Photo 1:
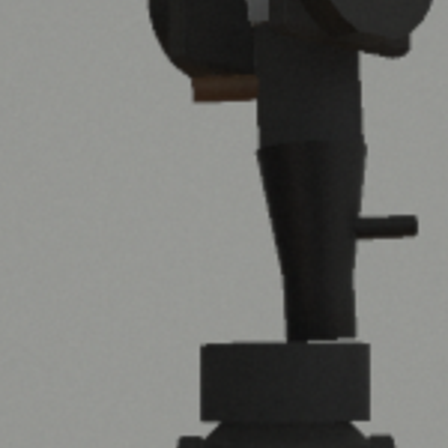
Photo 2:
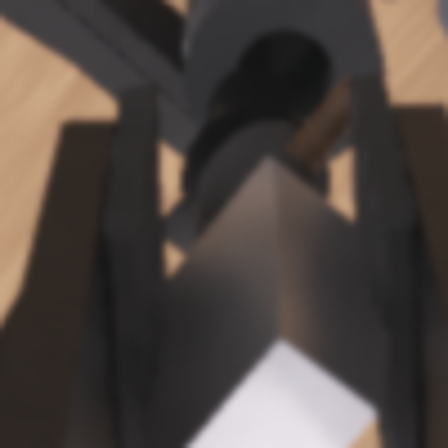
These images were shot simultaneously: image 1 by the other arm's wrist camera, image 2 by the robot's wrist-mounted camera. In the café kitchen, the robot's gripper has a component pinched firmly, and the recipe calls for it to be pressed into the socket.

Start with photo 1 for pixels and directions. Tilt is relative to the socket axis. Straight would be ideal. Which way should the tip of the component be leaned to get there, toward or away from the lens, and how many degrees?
Toward the lens, 2.1°
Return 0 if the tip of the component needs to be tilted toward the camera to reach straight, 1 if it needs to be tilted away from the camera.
0
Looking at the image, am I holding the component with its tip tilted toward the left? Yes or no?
No
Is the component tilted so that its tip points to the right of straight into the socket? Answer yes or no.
yes
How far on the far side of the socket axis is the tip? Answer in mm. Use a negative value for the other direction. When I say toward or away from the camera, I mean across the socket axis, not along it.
0
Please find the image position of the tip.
(321, 340)
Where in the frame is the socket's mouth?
(284, 344)
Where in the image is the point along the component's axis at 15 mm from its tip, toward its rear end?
(311, 154)
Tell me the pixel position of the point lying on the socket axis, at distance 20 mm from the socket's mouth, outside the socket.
(282, 100)
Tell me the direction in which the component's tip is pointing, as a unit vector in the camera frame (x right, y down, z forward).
[0.05, 1.00, -0.08]
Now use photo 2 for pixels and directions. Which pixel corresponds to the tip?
(252, 106)
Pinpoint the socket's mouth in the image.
(284, 76)
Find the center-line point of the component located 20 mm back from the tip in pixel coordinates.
(256, 208)
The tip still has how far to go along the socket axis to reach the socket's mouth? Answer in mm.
0 mm
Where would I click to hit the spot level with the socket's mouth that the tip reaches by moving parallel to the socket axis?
(252, 104)
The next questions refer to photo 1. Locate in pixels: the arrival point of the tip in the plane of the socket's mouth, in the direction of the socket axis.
(321, 344)
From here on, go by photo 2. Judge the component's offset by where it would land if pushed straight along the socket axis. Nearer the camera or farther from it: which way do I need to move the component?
Nearer the camera.
